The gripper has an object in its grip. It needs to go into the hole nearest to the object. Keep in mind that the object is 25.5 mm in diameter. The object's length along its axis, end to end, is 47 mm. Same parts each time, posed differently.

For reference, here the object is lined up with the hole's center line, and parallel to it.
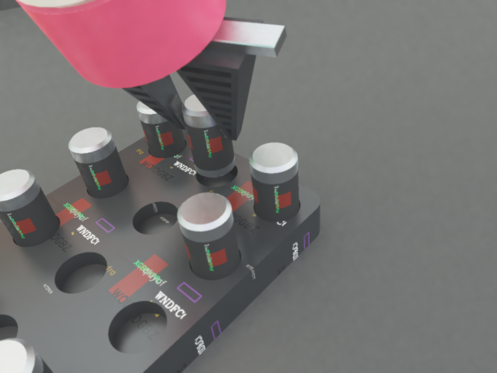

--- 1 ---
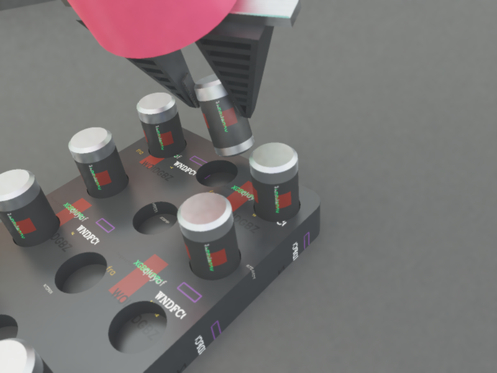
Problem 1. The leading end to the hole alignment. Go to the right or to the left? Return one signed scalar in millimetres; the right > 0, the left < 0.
-14.5
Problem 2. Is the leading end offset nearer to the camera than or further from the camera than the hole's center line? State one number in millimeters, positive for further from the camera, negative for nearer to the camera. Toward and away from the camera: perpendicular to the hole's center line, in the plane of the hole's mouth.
+6.3
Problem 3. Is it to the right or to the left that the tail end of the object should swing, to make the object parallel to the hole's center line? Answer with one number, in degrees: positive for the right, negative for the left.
+8.5
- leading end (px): (236,149)
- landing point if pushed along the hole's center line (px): (238,163)

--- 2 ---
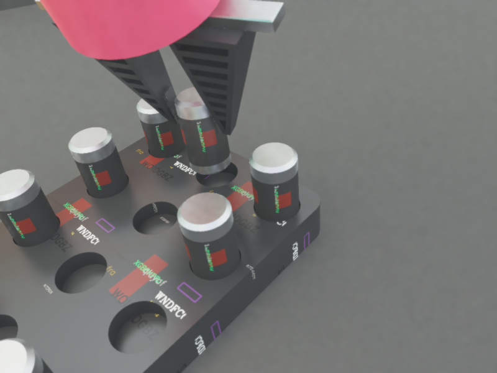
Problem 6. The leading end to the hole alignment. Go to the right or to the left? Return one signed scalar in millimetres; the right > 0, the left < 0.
+2.4
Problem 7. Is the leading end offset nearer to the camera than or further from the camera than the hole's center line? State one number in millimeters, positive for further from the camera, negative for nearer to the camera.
-4.4
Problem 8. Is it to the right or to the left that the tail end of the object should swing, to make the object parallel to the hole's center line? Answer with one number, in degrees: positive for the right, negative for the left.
+1.0
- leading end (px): (211,164)
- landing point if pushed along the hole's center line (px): (213,178)

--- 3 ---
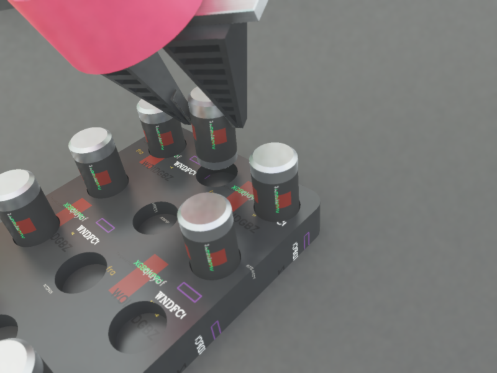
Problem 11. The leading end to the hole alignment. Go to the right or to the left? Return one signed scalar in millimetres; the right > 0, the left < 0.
-2.1
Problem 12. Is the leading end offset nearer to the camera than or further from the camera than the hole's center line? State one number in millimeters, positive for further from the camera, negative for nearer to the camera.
+2.5
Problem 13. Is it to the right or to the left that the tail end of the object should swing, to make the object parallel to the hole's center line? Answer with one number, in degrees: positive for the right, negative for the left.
-2.7
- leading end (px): (217,159)
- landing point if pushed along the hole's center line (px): (219,170)

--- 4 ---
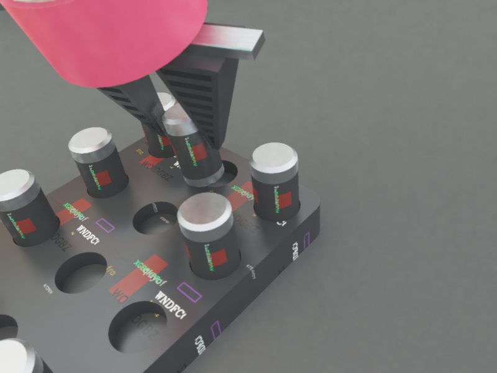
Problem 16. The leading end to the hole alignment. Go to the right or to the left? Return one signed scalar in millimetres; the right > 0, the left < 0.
+7.4
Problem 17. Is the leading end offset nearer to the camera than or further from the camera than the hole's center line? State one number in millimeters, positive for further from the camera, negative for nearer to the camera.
-4.8
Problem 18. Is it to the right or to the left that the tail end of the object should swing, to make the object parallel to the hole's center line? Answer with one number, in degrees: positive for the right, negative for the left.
+6.0
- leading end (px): (205,176)
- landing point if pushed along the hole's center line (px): (206,179)

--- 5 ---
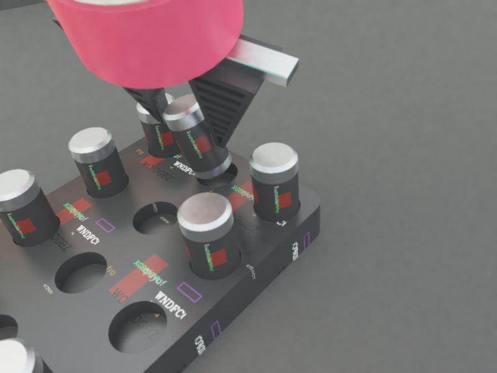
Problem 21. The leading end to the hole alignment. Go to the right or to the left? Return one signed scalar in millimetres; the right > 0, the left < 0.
+1.1
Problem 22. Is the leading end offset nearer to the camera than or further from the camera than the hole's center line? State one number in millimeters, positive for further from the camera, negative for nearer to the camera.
-1.8
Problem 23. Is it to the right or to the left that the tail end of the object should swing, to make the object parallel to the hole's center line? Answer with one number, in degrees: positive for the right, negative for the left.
+13.8
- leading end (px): (214,167)
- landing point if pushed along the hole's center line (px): (215,175)

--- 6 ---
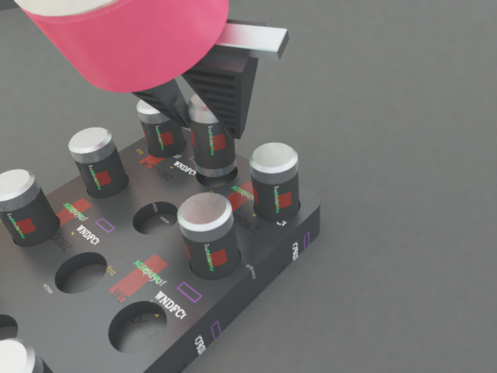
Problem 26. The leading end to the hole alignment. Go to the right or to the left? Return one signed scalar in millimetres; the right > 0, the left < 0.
-0.1
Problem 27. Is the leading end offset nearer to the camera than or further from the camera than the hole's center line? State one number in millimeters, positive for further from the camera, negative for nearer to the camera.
-0.5
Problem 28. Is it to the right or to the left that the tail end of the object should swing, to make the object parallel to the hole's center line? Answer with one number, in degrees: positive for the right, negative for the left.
-4.5
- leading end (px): (215,167)
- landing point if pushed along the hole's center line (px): (216,173)

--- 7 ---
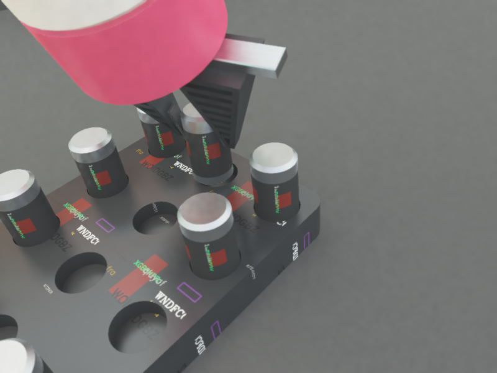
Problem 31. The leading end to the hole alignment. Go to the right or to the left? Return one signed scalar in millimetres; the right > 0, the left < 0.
+2.0
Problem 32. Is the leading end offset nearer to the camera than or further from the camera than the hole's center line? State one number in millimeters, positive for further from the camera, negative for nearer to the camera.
-2.6
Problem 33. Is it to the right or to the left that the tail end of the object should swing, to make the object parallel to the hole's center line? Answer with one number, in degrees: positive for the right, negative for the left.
-0.5
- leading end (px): (213,174)
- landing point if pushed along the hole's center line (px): (214,176)
